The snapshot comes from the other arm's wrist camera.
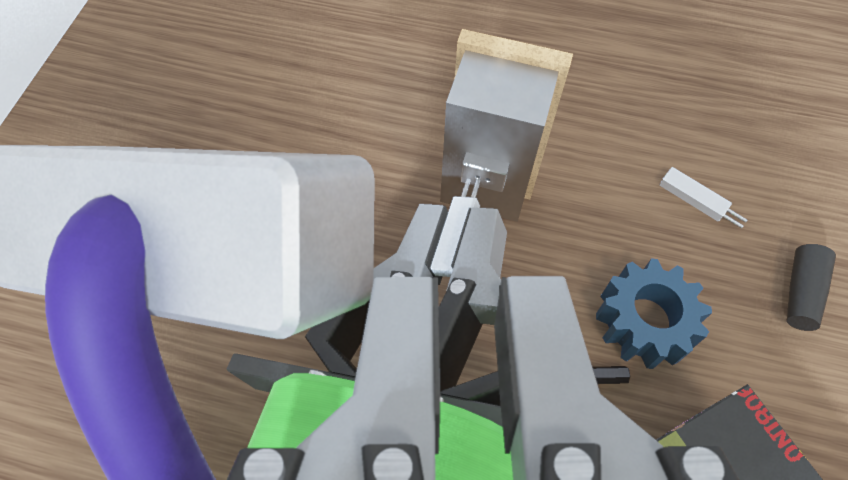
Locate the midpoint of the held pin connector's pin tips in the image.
(473, 180)

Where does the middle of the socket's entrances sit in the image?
(482, 178)

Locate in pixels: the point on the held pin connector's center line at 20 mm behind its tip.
(457, 229)

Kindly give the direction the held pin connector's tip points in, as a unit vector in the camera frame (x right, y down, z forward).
[0.29, -0.85, 0.45]

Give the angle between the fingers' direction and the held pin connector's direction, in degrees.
0

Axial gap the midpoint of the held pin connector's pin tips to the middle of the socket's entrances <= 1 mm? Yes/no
Yes

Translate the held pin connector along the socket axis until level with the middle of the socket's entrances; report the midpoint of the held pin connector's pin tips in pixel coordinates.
(473, 179)

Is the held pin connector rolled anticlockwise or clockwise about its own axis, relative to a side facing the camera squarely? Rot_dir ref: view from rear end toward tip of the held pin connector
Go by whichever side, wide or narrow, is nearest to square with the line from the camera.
Anticlockwise

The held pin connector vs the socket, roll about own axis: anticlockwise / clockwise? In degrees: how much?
Hard to tell from this view: somewhere between 16° anticlockwise and 45° anticlockwise. A closer look or another angle would help.

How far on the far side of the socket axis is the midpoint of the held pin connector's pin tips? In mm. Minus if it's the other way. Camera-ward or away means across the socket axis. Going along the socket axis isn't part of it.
+2.2

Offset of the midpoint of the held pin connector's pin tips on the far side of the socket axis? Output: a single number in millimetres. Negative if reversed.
+2.2

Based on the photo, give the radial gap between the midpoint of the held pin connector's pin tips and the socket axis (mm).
3.6
